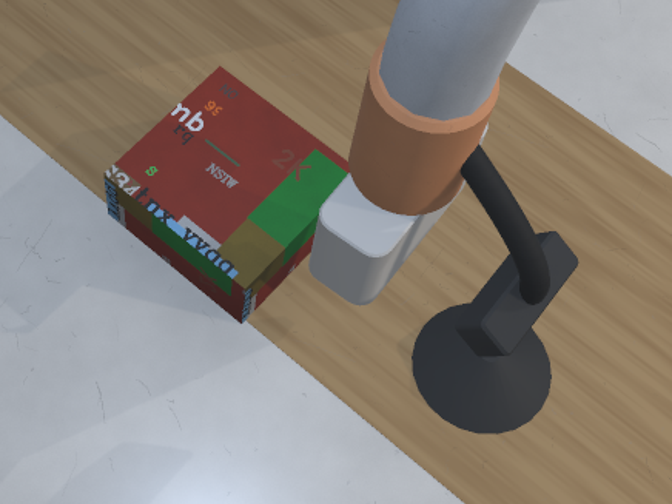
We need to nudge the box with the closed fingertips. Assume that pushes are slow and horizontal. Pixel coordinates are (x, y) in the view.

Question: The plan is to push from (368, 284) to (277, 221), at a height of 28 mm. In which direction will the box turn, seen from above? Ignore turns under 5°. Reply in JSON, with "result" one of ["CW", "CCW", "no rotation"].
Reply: {"result": "no rotation"}
